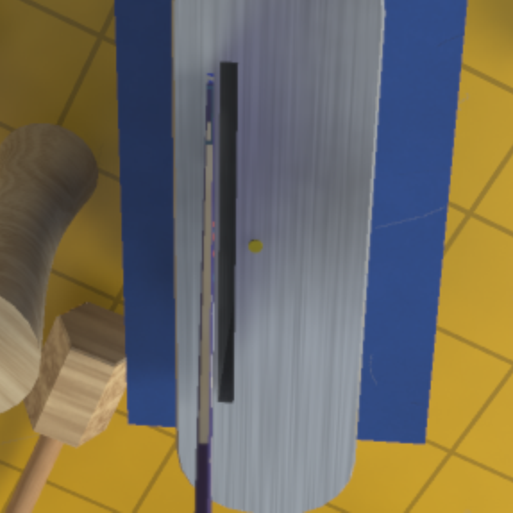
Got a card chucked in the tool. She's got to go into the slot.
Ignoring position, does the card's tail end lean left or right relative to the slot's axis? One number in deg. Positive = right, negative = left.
5

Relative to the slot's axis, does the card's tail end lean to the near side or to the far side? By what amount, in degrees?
Near side, 3 deg

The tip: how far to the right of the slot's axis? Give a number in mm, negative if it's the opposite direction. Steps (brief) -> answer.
Tip at (210, 252), slot at (227, 243)
Gap along the axis ≈ 1.3 mm
Pushed straight in, it lands at (211, 247)
Its miss has a component of 14.9 px left
Scale that way ≈ 7.11 px/mm
Offset = 14.9 / 7.11 = 2.1 mm
Final answer: -2.1

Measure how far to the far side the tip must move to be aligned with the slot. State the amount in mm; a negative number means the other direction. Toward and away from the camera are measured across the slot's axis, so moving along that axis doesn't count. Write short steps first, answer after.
Tip at (210, 252), slot at (227, 243)
Gap along the axis ≈ 1.3 mm
Pushed straight in, it lands at (211, 247)
Its miss has a component of 7.0 px to the far side
Scale that way ≈ 6.07 px/mm
Offset = 7.0 / 6.07 = 1.2 mm
Final answer: -1.2

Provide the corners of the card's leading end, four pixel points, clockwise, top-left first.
(206, 82), (213, 82), (213, 404), (206, 404)

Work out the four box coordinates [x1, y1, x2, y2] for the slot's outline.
[217, 61, 238, 403]

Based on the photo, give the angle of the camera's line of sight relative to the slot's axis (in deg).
32 deg

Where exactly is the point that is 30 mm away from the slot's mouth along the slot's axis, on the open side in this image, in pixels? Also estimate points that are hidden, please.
(202, 378)
